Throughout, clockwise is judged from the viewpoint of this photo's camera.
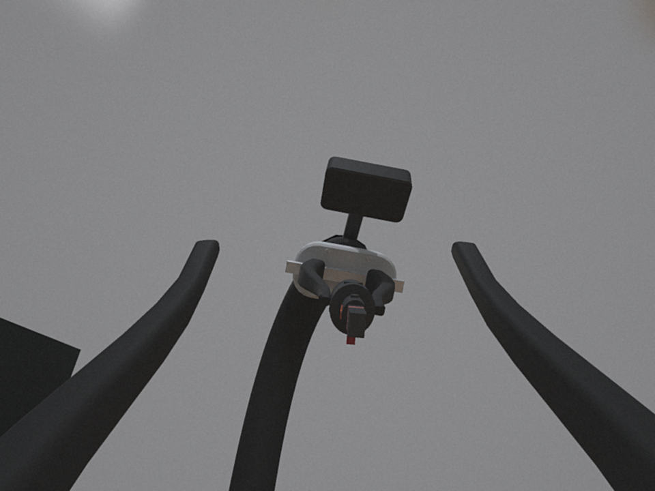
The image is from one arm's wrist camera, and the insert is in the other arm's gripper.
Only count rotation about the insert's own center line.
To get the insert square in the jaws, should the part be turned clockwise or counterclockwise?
clockwise
